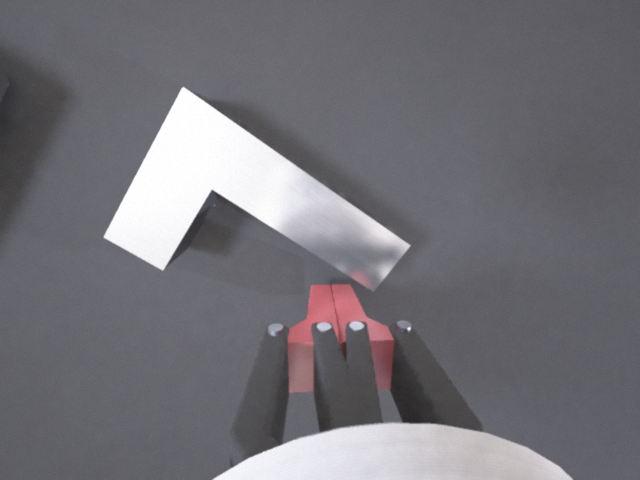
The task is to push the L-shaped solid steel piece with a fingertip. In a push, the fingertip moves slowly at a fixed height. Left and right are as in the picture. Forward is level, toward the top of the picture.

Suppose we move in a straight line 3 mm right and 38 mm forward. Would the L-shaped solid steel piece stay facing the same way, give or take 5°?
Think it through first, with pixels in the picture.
The push goes from (330, 304) to (338, 218).
In the picture, it goes mostly up.
The center of mass is at (257, 198).
The push's line passes right of the center of mass.
Pushing up, right of the center of mass, turns it counterclockwise.
Answer: No
